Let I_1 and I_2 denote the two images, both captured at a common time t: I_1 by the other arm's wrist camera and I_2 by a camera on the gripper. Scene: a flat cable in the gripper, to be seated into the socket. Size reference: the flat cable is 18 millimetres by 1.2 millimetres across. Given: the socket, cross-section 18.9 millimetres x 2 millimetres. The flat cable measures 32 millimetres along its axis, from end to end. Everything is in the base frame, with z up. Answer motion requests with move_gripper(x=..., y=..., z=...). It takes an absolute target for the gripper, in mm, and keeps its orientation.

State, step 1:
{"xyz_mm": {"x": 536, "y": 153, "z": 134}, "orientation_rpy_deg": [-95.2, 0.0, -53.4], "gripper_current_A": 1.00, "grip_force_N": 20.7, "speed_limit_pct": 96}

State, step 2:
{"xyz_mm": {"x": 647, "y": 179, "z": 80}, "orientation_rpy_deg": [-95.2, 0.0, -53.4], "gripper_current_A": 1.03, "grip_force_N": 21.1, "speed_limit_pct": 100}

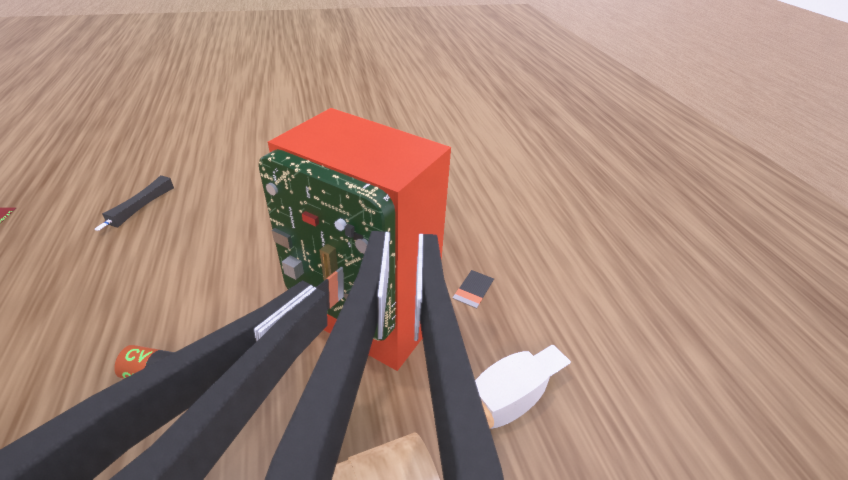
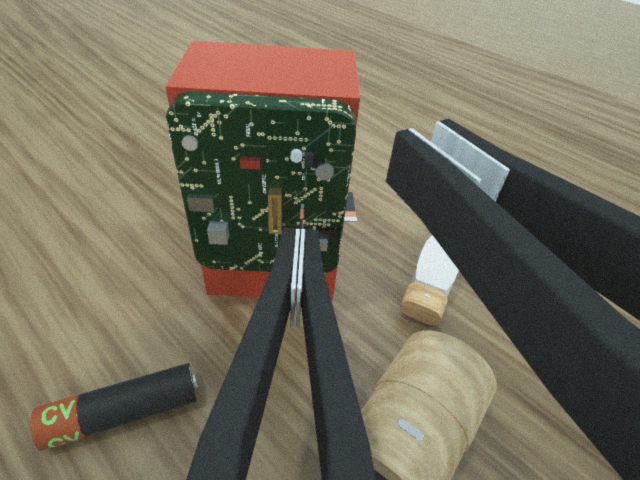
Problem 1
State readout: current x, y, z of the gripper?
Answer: {"x": 647, "y": 179, "z": 80}

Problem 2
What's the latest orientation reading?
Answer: [-95.2, 0.0, -53.4]

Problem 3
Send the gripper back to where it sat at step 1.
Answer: move_gripper(x=536, y=153, z=134)
